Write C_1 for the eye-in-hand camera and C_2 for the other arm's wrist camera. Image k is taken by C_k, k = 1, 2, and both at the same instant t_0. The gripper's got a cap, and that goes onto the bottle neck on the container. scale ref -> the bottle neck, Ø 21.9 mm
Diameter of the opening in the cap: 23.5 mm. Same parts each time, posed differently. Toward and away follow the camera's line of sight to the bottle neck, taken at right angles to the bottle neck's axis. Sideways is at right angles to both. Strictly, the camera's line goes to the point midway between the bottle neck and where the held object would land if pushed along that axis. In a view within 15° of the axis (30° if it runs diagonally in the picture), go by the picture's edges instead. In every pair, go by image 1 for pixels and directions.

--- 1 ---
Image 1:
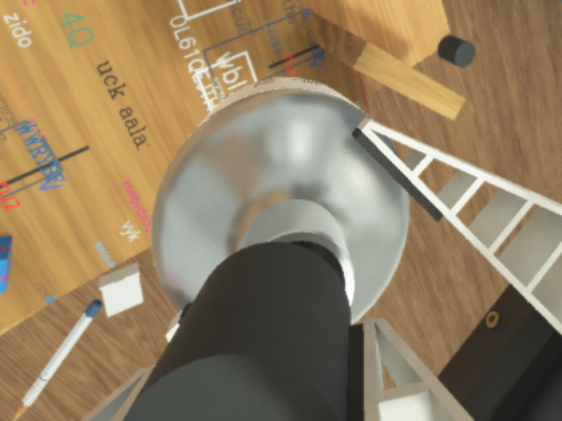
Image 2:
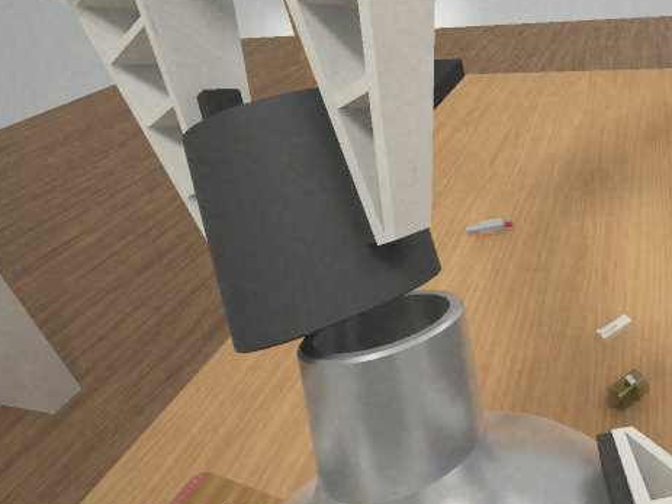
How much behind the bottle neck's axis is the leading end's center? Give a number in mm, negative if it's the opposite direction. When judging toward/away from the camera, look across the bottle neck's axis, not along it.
2.6
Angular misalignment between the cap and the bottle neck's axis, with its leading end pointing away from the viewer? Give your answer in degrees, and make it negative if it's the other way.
-1
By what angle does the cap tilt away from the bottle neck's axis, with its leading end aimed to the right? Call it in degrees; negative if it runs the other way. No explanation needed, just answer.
11
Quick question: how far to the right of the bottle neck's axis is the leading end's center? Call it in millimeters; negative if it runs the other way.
-4.3
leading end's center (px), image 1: (272, 320)
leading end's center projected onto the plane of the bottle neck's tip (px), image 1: (272, 312)

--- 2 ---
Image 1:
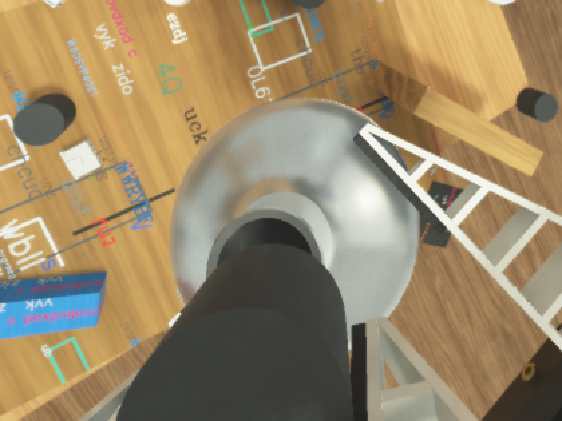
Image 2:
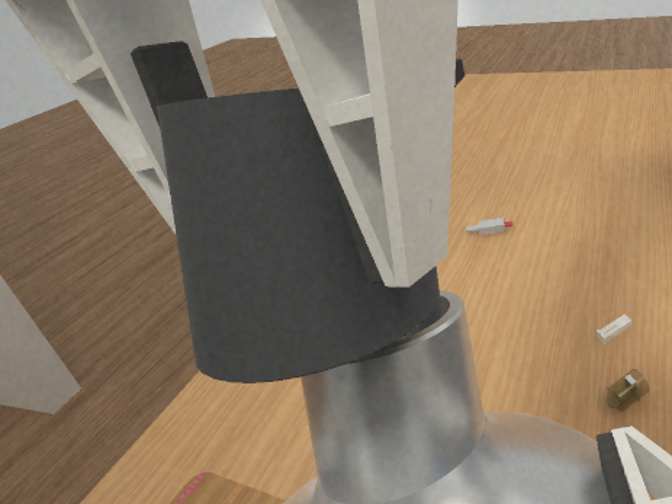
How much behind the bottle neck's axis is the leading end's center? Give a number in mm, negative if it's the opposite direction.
6.1
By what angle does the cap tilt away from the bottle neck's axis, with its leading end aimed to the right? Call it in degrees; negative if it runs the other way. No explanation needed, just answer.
-4
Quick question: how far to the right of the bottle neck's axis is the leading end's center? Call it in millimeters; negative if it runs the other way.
5.4
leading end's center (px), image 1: (267, 328)
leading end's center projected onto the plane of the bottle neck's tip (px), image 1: (272, 318)
